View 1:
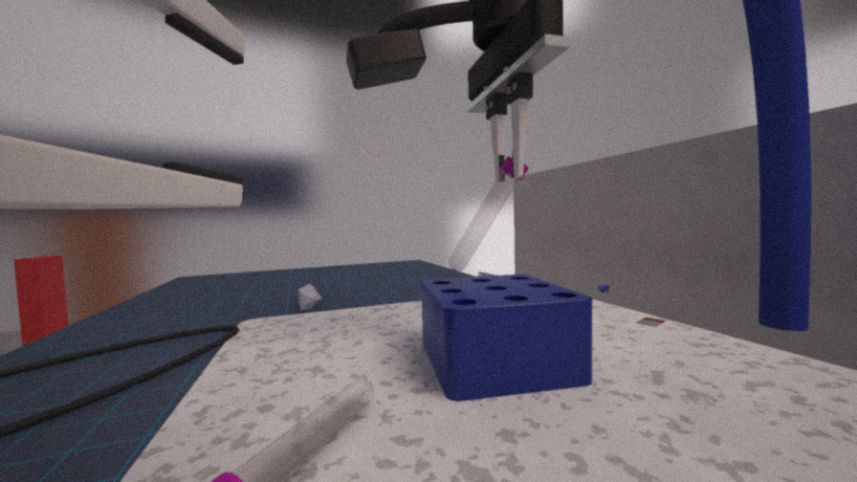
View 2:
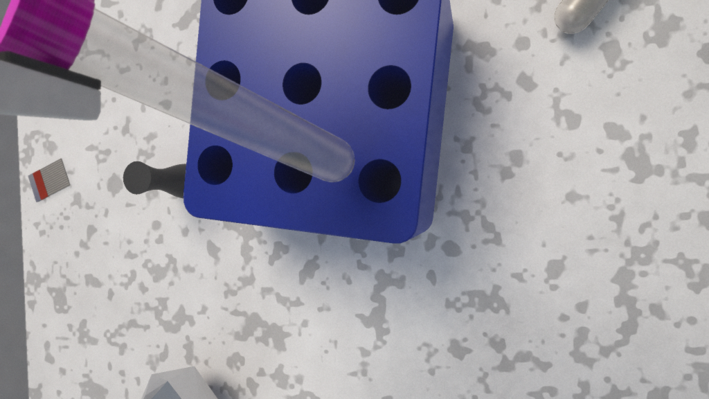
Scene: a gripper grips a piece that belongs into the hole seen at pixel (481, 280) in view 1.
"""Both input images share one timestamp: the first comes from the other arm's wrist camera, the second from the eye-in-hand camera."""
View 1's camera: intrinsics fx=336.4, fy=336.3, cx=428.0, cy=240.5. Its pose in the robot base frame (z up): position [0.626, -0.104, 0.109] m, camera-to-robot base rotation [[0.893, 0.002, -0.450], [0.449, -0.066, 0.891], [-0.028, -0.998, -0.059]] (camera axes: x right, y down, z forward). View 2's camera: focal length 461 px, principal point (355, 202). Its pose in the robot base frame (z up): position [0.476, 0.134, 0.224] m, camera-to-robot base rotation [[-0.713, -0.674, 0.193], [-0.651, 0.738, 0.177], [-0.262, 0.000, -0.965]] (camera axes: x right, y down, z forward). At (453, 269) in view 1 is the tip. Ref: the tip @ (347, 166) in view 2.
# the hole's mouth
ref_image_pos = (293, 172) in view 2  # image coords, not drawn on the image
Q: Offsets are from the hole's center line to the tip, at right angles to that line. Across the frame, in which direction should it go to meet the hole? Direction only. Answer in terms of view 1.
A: right
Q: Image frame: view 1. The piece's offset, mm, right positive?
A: -23.2 mm
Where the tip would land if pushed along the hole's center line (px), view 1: (453, 282)
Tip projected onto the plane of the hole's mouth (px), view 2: (355, 169)
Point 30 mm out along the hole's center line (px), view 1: (480, 245)
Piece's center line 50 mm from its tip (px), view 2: (225, 108)
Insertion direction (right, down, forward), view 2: [0.26, 0.00, 0.97]
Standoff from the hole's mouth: 11.5 mm
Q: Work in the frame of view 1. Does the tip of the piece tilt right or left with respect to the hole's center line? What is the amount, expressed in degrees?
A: Left, 32 deg
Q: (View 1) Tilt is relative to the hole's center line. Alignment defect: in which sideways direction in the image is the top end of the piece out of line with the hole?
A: Right
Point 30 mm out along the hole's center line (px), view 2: (257, 167)
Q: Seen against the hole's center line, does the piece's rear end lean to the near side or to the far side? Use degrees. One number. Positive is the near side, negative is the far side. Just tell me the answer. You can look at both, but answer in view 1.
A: 5
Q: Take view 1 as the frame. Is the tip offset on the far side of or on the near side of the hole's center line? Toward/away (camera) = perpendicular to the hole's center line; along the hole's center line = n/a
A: Near side
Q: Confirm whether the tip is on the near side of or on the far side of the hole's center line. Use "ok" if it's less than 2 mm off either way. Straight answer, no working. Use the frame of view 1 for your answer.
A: Near side
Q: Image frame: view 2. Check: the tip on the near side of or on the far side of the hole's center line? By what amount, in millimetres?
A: Near side, 24.7 mm
